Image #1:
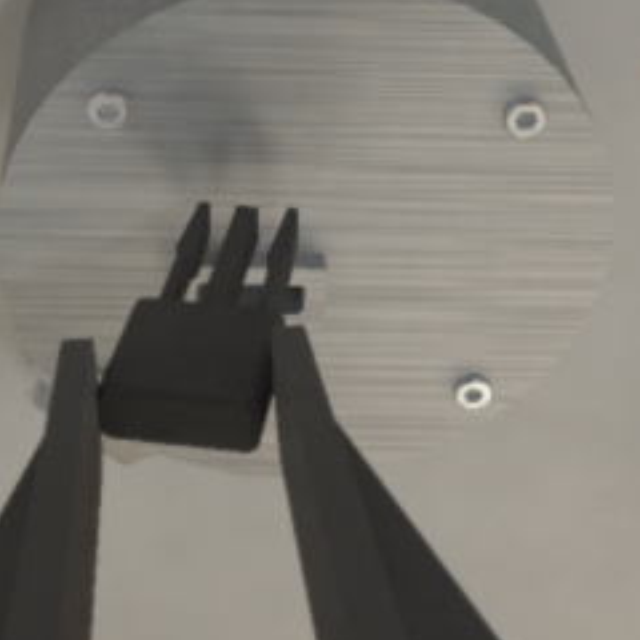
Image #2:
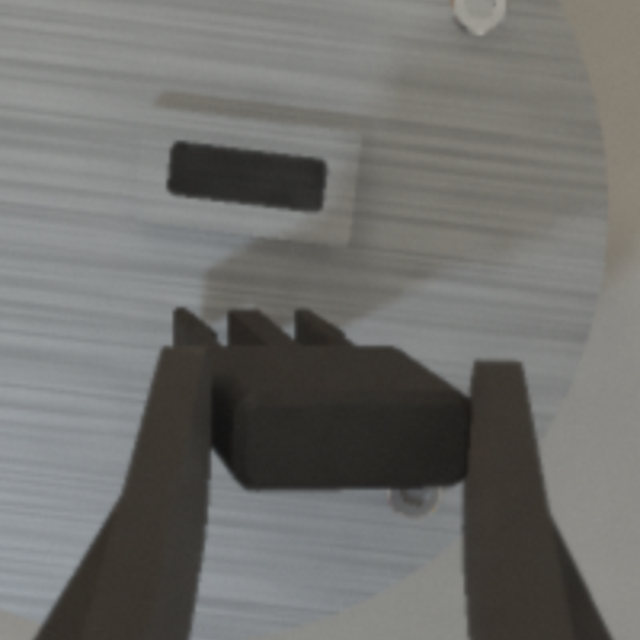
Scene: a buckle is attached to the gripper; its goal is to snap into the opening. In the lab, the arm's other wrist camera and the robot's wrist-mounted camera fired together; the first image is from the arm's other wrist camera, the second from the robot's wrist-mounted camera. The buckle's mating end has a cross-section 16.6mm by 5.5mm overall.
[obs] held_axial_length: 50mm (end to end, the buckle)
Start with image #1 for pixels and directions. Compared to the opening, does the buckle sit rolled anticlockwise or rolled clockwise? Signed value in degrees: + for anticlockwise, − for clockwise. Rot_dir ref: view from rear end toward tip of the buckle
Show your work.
Across its tip, its midline runs from [199, 216] to [298, 223]
Matched to the opening, that would run from [199, 212] to [298, 227]
So it's rolled about 5° anticlockwise
Answer: +5

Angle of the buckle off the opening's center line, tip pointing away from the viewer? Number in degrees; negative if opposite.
+6

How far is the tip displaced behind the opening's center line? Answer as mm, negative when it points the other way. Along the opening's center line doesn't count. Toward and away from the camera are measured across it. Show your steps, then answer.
Tip at [248, 220], opening at [250, 298]
Gap along the axis ≈ 2.1 mm
Pushed straight in, it lands at [248, 212]
Its miss has a component of 86.5 px toward the viewer
Scale that way ≈ 5.21 px/mm
Offset = 86.5 / 5.21 = 16.6 mm
Answer: -16.6
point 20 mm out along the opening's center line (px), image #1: [257, 383]
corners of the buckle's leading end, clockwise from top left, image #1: [199, 200], [298, 207], [298, 239], [200, 232]
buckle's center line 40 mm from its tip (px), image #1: [191, 377]
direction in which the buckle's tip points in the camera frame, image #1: [0.23, -0.49, 0.84]
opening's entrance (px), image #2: [247, 177]
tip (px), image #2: [241, 333]
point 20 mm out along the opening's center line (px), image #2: [241, 178]
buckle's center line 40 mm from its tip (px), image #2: [330, 417]
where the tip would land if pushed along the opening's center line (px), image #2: [242, 331]
